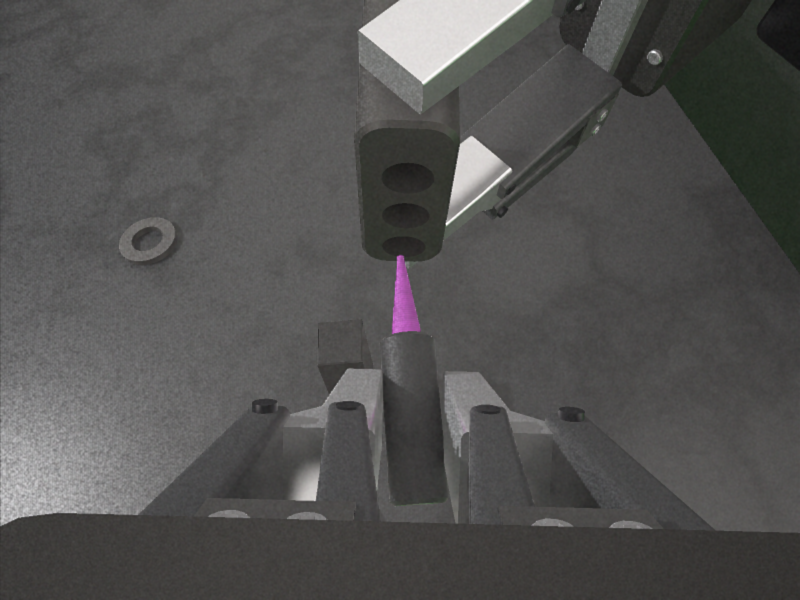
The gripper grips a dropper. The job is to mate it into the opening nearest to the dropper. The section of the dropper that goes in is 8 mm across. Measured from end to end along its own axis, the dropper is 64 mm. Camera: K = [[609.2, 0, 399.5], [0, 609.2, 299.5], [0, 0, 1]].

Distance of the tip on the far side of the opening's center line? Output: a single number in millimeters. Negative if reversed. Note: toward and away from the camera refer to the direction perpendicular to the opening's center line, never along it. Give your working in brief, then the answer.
Tip at (400, 256), opening at (405, 216)
Gap along the axis ≈ 9.5 mm
Pushed straight in, it lands at (401, 226)
Its miss has a component of 10.5 px away from the camera
Scale that way ≈ 1.89 px/mm
Offset = 10.5 / 1.89 = 5.6 mm
Answer: 5.6
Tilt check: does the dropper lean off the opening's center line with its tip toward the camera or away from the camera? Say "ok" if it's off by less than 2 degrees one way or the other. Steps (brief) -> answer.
Tip at (400, 256)
50 mm back along its center line: (414, 443)
If it were straight, that would be at (395, 442)
The difference has a component of 2.4 px away from the camera
At about 0.76 px/mm, that's 2.4 / 0.76 = 3.2 mm
Its rear end leans asin(3.2 / 50) = 4° that way, so its tip points toward the camera
Answer: Toward
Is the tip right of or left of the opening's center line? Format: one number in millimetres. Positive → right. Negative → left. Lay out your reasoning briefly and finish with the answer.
Tip at (400, 256), opening at (405, 216)
Gap along the axis ≈ 9.5 mm
Pushed straight in, it lands at (401, 226)
Its miss has a component of 4.1 px left
Scale that way ≈ 3.65 px/mm
Offset = 4.1 / 3.65 = 1.1 mm
Answer: -1.1
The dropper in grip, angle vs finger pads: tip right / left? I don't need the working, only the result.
Left
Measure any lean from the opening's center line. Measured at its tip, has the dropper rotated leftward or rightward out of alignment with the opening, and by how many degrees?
Leftward, 5°
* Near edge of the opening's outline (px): (406, 203)
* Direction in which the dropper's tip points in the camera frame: [-0.07, -0.94, 0.34]
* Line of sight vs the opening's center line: 59 degrees
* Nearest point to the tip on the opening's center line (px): (404, 247)
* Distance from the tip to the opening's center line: 5.7 mm
